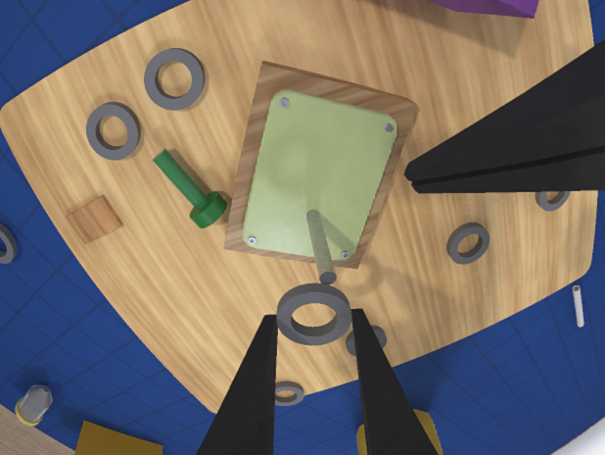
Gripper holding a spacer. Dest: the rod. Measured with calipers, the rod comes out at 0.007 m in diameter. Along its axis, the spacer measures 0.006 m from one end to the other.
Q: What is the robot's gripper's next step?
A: Tilt the spacer's back end 4.3° right and 2.4° to the far side, pivoting on its leading end. Move the spacer 8.3 mm right and 13.9 mm to the near side. Then push it straight on.
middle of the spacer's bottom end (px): [313, 310]
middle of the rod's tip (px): [328, 278]
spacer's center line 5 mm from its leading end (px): [314, 319]
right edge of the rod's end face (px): [336, 276]
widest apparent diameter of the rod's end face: 18 px
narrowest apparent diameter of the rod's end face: 13 px
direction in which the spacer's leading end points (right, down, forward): [-0.08, -0.36, 0.93]
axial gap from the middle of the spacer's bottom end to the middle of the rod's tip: 2.4 mm
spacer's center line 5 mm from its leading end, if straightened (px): [315, 319]
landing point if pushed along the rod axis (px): [312, 306]
